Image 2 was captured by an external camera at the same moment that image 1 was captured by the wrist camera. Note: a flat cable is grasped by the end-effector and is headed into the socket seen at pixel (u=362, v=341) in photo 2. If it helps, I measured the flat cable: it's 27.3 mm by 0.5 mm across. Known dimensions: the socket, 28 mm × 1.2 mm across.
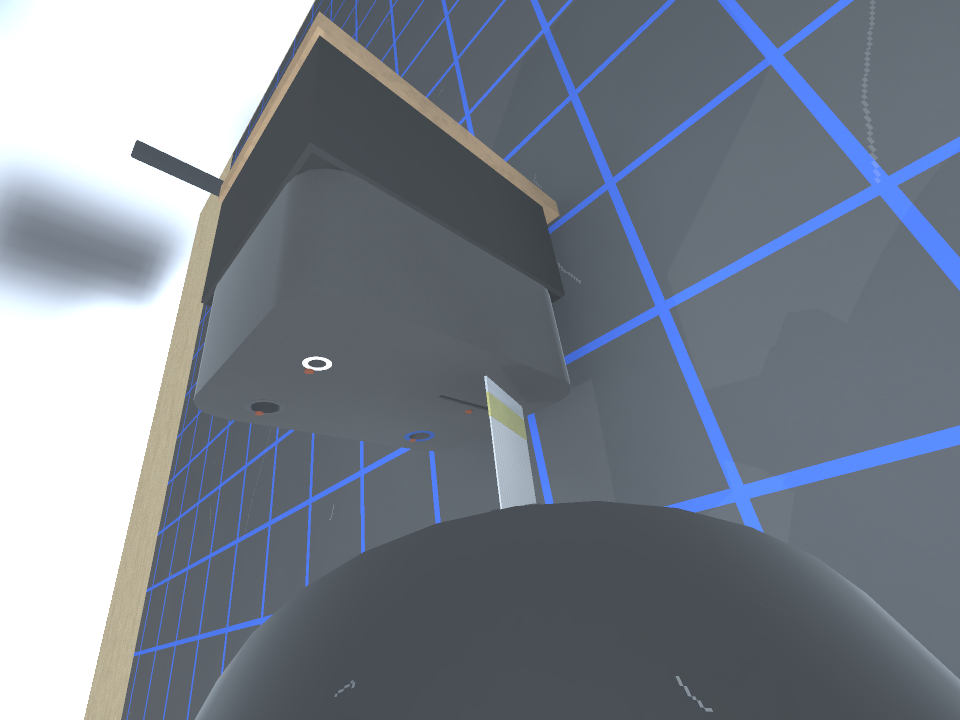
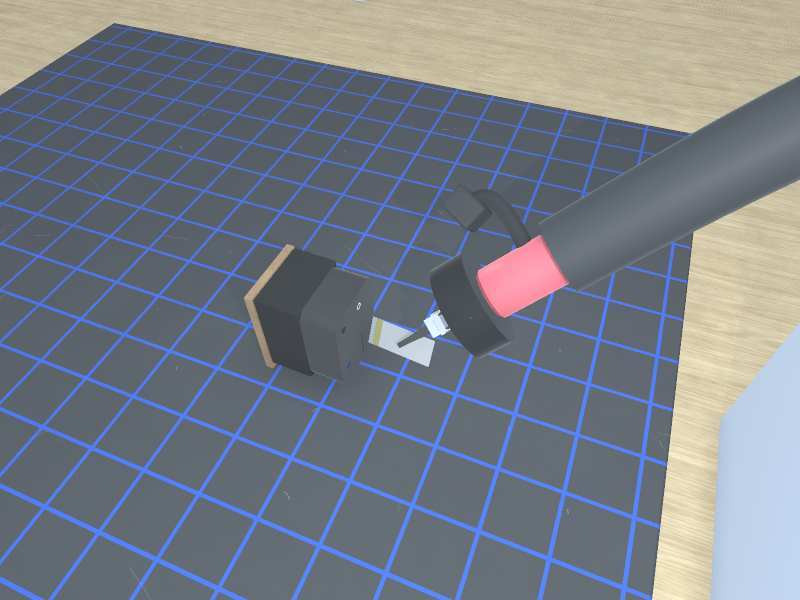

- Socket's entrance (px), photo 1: [477, 406]
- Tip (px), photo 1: [504, 392]
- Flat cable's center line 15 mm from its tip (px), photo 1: [512, 448]
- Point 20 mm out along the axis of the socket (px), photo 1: [486, 475]
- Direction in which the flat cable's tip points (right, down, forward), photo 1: [-0.10, -0.90, 0.43]
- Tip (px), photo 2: [370, 329]
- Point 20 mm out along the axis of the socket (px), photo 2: [383, 349]
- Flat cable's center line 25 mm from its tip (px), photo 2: [396, 339]
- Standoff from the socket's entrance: 1.8 mm
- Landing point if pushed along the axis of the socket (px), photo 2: [369, 328]
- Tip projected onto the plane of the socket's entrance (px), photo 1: [503, 386]

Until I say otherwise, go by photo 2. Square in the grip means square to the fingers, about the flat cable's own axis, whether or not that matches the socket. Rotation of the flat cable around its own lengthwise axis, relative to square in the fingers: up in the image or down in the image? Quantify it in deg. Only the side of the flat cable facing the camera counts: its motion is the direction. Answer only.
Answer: Down, 18 degrees

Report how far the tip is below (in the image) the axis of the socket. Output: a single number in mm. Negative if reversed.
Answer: -12.7

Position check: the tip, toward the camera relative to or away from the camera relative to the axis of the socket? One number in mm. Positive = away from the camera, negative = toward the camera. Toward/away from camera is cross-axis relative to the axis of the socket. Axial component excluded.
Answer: +4.7

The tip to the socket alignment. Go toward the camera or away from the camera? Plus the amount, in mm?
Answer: Toward, 4.7 mm

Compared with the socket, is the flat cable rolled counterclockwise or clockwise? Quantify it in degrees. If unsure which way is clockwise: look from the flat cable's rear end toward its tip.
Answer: Clockwise, 22 degrees
